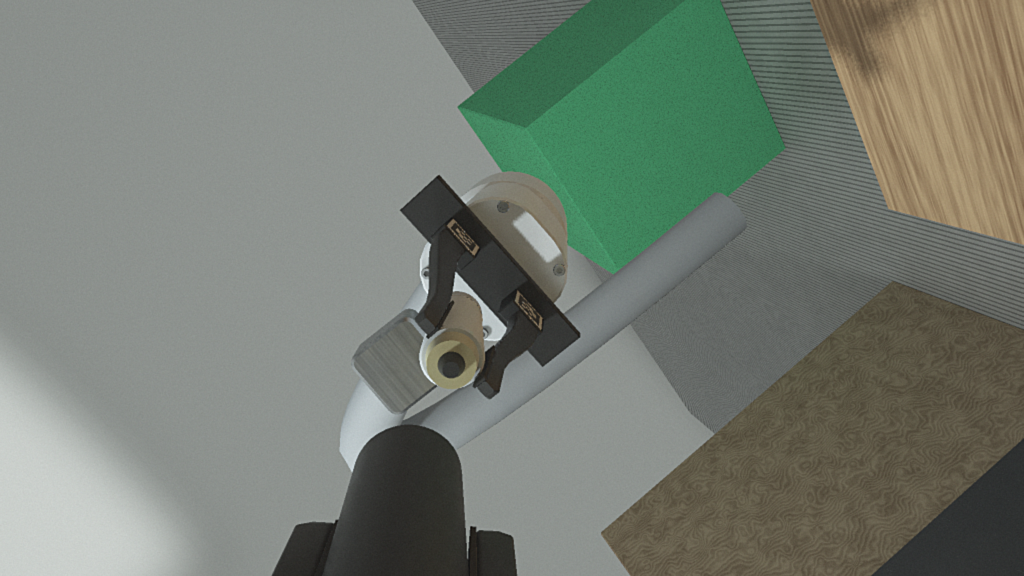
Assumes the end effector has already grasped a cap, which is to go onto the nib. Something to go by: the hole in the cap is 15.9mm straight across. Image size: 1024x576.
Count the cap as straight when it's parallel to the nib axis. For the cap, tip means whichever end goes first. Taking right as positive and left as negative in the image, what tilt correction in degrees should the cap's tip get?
3°
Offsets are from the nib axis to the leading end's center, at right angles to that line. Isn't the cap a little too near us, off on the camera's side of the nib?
No
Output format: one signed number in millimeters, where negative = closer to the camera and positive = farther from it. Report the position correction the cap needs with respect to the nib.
-2.7
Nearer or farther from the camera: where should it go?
nearer
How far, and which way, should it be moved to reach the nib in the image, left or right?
5.1 mm right
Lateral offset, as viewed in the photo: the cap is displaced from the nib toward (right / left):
Left
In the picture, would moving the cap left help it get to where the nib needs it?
No
